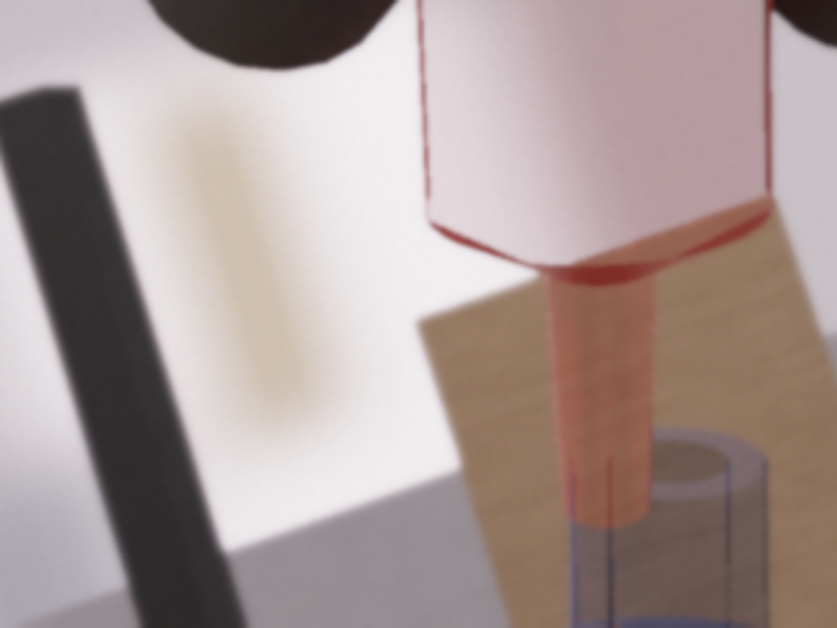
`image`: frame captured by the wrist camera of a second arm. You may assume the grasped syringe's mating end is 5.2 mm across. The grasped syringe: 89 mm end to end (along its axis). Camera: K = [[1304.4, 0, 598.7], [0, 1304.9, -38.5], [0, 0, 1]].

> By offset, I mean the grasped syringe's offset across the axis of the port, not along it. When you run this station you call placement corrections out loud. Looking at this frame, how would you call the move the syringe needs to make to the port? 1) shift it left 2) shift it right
2
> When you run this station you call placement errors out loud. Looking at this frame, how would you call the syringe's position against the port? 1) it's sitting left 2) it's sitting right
1
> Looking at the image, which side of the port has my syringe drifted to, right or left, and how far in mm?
Left, 3 mm
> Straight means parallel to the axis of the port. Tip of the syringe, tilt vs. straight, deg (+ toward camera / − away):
-9°
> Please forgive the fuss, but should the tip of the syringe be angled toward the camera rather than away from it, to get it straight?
Yes
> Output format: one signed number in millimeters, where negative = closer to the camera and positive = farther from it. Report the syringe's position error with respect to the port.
-7
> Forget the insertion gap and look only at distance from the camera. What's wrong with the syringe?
Too close to the camera.
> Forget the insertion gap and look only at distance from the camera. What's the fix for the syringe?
Move it away from the camera.
